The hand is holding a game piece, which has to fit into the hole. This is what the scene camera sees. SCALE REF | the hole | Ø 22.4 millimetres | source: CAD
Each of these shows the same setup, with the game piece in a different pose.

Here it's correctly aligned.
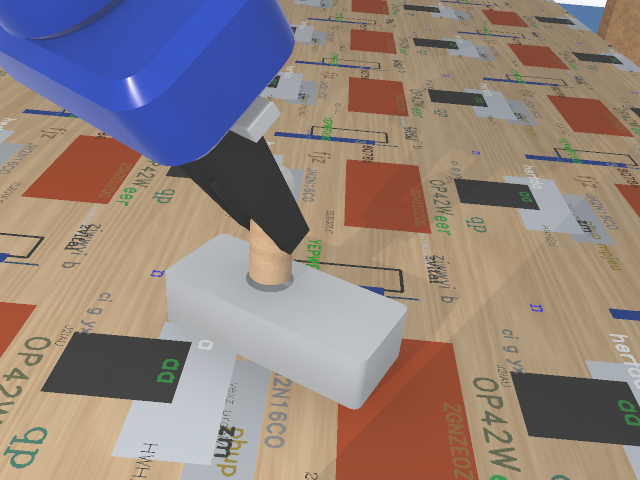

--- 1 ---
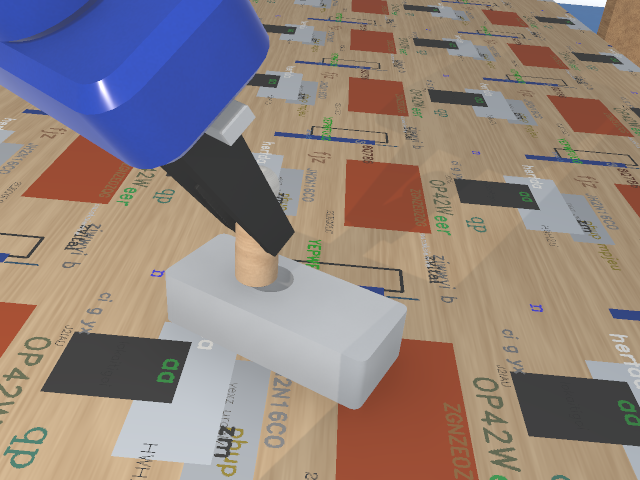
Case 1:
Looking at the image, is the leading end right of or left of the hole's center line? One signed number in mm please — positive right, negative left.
-6.4
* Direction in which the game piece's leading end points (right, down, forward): [-0.08, 0.85, 0.53]

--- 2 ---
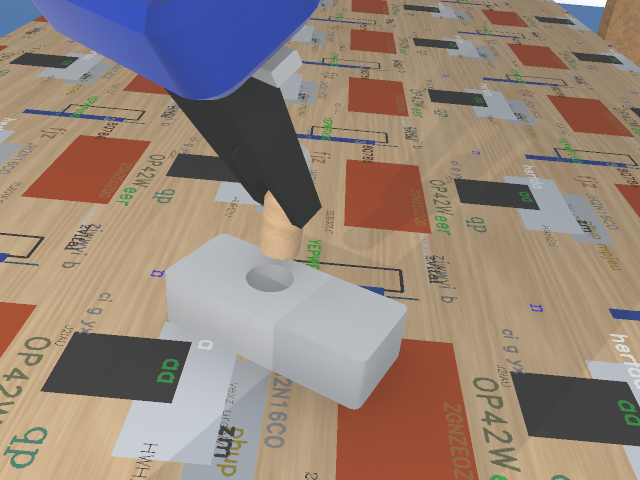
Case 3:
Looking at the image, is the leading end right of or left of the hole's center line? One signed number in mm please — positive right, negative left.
3.9
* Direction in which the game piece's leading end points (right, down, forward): [-0.14, 0.83, 0.54]

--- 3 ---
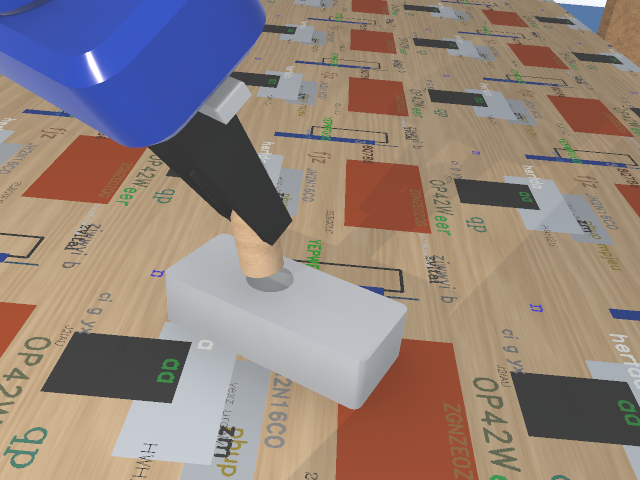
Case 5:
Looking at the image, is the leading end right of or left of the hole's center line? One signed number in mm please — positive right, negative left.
-3.6
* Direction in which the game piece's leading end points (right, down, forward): [0.10, 0.85, 0.52]

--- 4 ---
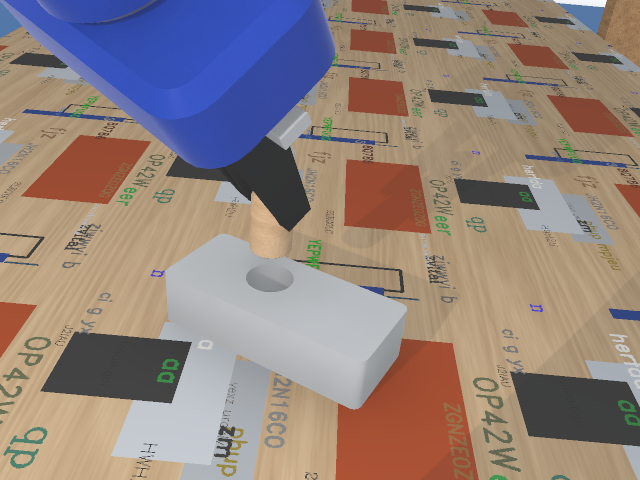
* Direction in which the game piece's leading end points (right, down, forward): [-0.08, 0.85, 0.53]

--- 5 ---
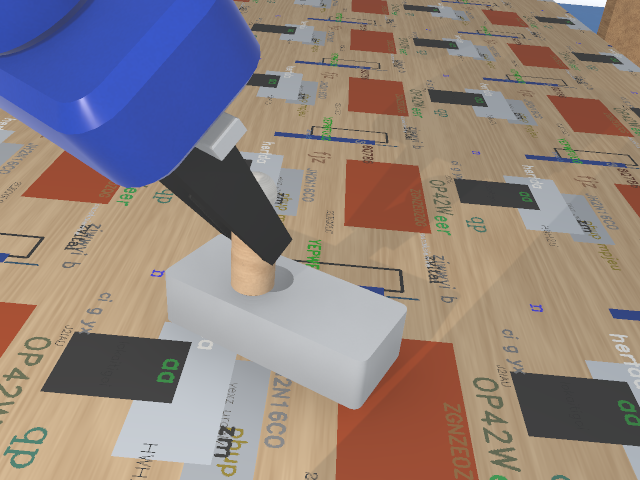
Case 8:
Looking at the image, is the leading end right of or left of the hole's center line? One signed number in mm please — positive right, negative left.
-7.9
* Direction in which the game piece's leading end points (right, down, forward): [-0.09, 0.84, 0.53]
